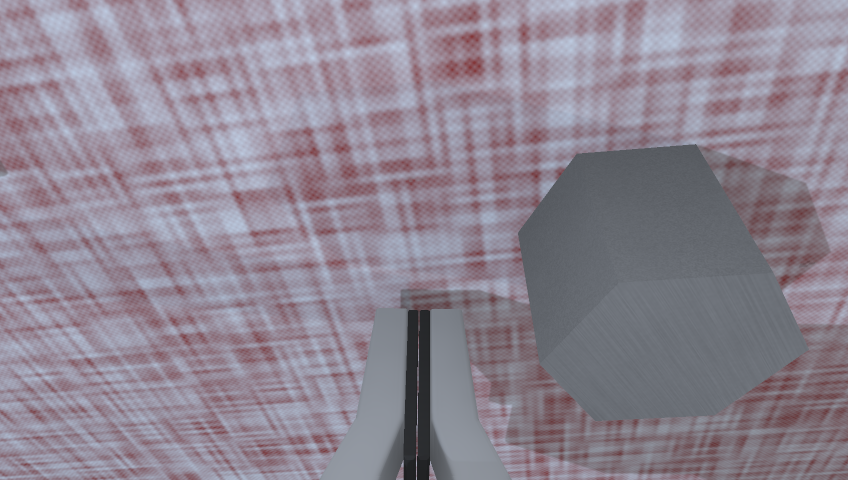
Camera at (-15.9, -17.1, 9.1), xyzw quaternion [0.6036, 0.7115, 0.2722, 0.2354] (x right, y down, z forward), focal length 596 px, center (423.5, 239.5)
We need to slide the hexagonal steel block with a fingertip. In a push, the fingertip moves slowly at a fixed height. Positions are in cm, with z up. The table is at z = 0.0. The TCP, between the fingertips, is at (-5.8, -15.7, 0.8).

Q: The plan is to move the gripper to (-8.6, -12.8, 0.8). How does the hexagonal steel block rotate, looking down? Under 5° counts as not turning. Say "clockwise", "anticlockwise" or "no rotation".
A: clockwise

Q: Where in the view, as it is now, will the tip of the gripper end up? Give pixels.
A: (588, 253)

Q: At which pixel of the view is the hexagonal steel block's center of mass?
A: (645, 283)
